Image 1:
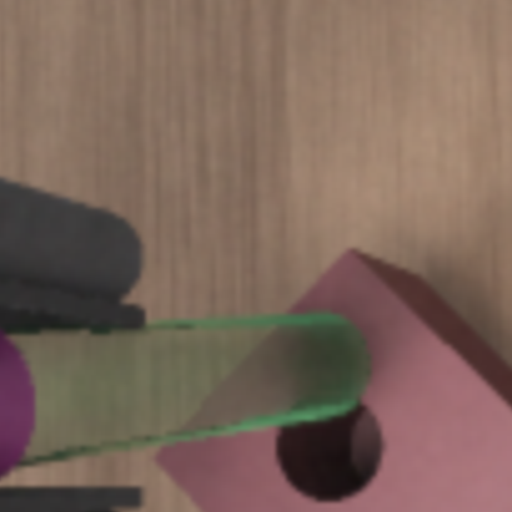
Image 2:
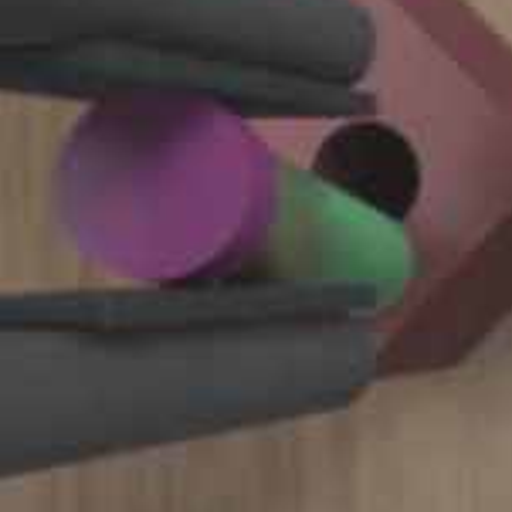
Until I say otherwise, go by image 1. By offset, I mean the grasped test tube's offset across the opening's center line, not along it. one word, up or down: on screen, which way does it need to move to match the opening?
down

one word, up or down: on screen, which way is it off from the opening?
up

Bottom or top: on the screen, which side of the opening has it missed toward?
top

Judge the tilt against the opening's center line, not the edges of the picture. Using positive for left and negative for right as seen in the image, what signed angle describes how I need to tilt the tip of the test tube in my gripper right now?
10°

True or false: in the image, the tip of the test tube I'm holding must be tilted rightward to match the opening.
False

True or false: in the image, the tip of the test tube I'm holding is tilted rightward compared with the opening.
True

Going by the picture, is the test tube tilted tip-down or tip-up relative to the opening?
tip-up

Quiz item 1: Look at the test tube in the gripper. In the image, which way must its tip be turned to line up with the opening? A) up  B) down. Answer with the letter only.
B

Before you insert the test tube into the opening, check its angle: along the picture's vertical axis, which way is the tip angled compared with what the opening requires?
Up
